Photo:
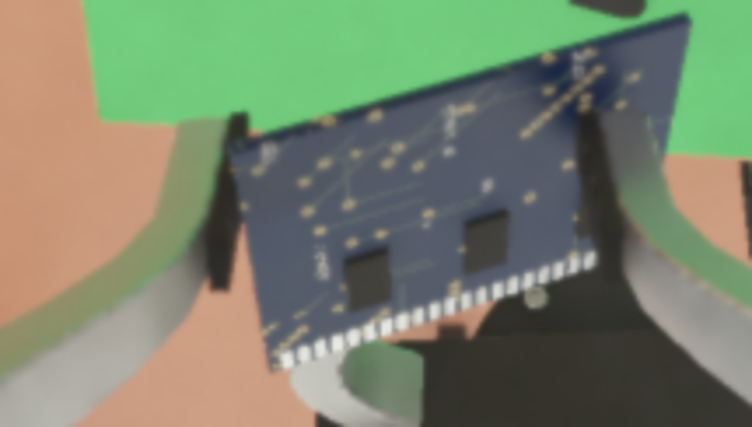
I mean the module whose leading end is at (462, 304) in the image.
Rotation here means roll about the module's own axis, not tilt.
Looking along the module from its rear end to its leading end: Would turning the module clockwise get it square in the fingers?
Yes
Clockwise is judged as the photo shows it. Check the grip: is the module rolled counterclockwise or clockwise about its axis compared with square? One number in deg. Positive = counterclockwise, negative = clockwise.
18.0
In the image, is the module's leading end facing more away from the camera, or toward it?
Away
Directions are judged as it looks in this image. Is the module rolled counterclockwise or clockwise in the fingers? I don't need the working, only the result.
Counterclockwise
